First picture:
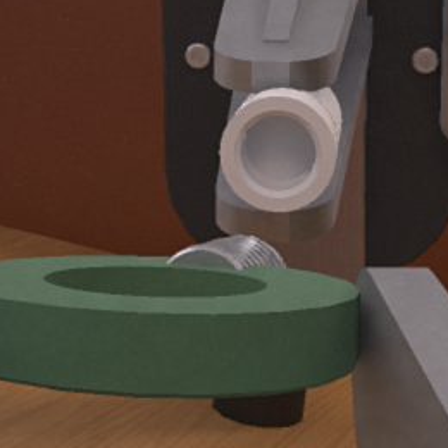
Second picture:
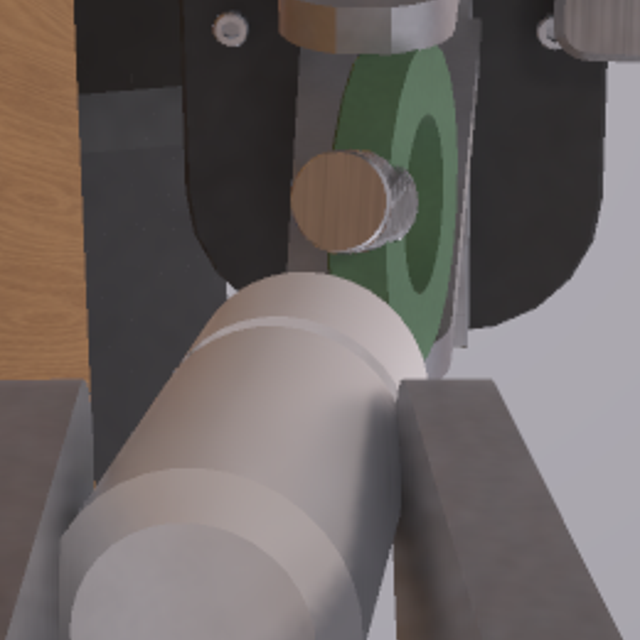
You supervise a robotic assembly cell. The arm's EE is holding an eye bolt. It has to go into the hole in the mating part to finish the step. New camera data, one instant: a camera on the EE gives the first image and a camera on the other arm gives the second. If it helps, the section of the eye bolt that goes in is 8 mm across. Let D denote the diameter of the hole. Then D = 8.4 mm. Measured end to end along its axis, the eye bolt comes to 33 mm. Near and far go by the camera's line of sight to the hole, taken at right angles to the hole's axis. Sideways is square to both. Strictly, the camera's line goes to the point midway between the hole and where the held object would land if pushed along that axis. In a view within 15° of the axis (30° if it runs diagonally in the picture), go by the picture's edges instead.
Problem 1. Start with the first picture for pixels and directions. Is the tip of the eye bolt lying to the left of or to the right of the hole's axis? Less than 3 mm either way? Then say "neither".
neither
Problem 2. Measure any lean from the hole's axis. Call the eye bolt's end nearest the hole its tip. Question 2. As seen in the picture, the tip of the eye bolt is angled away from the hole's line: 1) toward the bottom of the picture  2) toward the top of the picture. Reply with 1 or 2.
1
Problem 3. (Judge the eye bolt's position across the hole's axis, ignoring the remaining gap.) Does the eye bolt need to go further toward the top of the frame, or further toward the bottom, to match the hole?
Further toward the top
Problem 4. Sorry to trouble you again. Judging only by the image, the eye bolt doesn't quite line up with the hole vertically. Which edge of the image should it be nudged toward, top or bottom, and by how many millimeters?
Top, 3.9 mm
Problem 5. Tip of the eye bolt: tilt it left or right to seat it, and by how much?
Left by 13°
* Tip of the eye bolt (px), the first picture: (244,284)
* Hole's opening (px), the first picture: (277,154)
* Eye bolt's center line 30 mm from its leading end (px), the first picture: (84,342)
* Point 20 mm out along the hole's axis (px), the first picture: (263,187)
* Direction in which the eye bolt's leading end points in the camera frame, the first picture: [0.34, 0.11, 0.93]
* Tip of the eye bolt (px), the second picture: (339,201)
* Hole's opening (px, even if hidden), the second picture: (308,388)
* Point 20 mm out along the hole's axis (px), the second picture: (356,284)
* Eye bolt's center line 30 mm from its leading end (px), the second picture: (424,202)
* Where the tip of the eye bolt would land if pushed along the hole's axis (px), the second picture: (236,379)
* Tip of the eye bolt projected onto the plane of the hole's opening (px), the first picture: (279,189)
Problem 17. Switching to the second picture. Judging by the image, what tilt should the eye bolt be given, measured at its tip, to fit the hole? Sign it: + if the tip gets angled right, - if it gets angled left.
12°
